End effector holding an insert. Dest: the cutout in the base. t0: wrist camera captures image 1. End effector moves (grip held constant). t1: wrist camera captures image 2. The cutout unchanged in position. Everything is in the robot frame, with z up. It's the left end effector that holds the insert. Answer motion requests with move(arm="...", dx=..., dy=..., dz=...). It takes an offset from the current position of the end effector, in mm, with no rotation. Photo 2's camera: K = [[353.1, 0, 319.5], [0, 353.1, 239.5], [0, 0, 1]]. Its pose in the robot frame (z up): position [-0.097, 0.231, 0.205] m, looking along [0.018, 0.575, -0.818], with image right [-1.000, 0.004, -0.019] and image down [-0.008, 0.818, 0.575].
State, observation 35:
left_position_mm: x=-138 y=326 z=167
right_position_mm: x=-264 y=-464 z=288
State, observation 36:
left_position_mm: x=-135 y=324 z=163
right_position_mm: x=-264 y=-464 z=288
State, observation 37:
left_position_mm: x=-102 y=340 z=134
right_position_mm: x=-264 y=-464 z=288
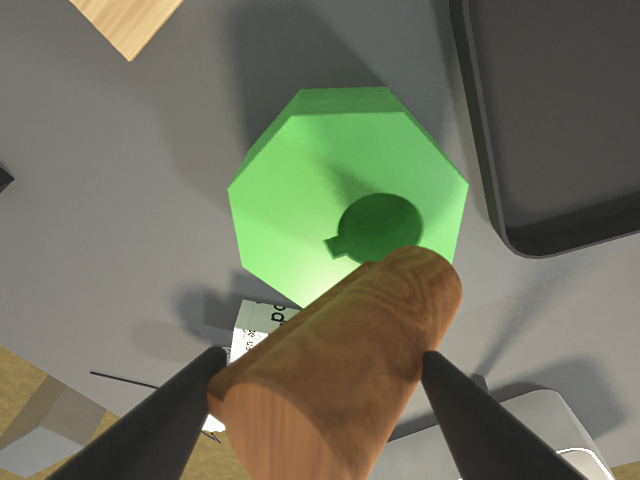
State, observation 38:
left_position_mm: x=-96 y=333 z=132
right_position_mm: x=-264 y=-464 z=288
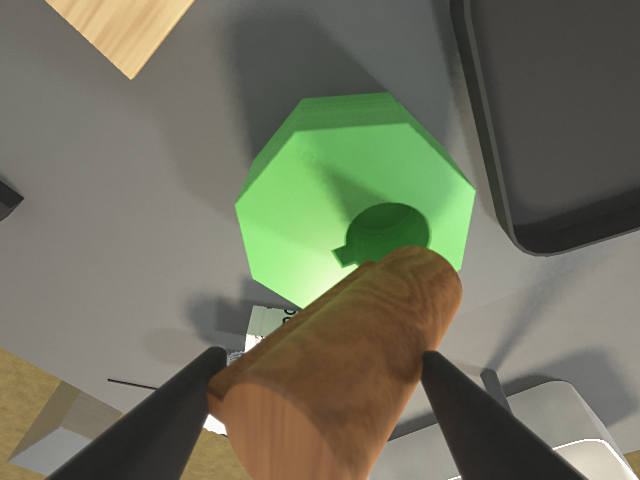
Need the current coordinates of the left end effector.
x=-96 y=333 z=132
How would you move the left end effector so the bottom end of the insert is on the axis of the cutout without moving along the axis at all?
move(arm="left", dx=13, dy=-13, dz=0)
